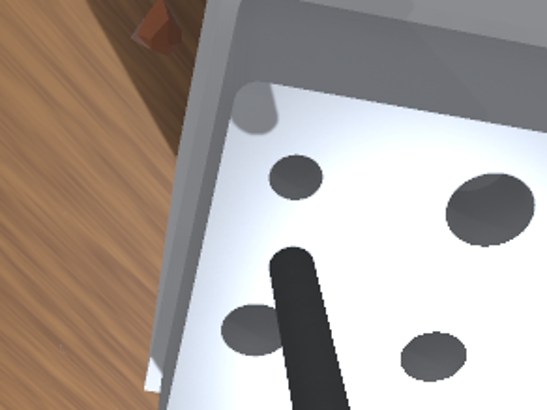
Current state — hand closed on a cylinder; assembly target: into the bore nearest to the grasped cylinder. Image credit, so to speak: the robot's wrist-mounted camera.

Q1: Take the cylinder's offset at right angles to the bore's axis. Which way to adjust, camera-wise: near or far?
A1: Near.

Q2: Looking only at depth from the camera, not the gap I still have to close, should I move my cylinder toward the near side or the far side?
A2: Toward the near side.

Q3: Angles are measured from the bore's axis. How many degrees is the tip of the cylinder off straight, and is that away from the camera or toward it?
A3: 4°, away from the camera

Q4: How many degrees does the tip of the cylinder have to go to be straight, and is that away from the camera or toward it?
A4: 4°, toward the camera

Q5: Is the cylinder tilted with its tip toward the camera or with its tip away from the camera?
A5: It's tilted 4° with its tip away from the camera.

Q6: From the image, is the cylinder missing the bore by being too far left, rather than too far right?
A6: Yes

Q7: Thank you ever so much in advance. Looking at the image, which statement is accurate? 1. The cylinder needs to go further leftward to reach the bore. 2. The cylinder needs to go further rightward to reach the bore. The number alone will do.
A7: 2

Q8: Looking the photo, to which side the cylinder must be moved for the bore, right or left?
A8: Right

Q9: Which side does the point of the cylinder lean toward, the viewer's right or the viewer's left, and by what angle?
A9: The viewer's left, 5°

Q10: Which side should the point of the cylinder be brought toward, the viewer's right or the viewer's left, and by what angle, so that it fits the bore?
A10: The viewer's right, 5°
